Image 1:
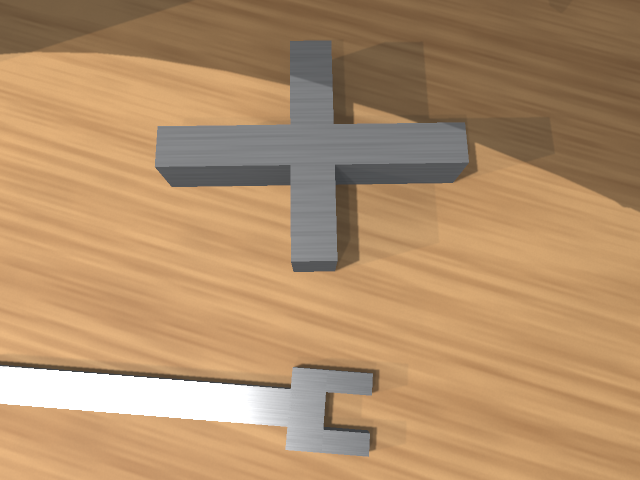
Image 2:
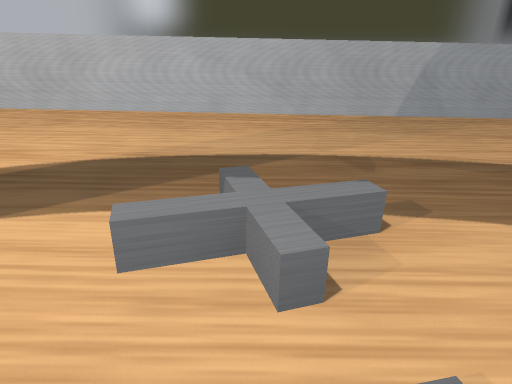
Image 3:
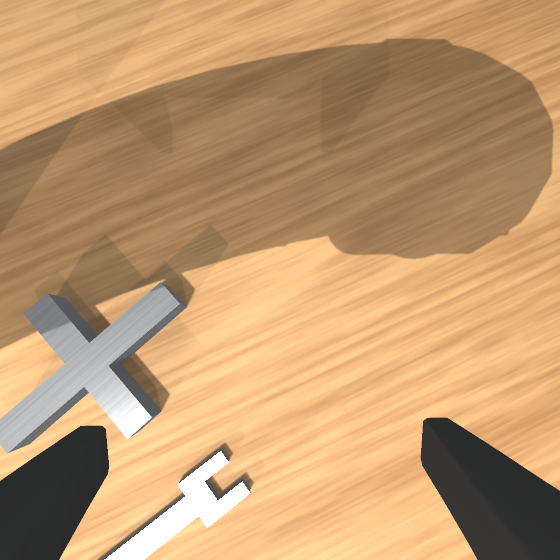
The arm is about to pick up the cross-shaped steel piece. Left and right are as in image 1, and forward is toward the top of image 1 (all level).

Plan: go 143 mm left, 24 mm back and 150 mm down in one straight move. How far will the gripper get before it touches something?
All the way
